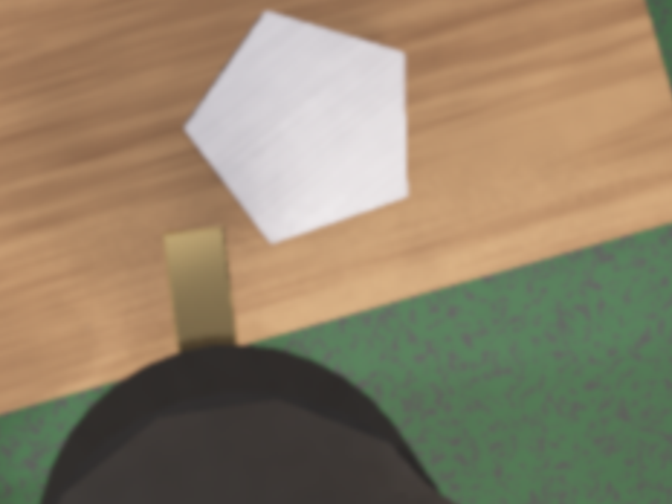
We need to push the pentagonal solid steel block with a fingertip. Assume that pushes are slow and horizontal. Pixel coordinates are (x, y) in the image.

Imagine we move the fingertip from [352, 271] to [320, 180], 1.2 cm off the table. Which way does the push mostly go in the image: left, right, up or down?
up

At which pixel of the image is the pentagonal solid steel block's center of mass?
[301, 124]

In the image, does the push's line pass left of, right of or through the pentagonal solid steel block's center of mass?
Through it

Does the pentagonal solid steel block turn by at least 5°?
No
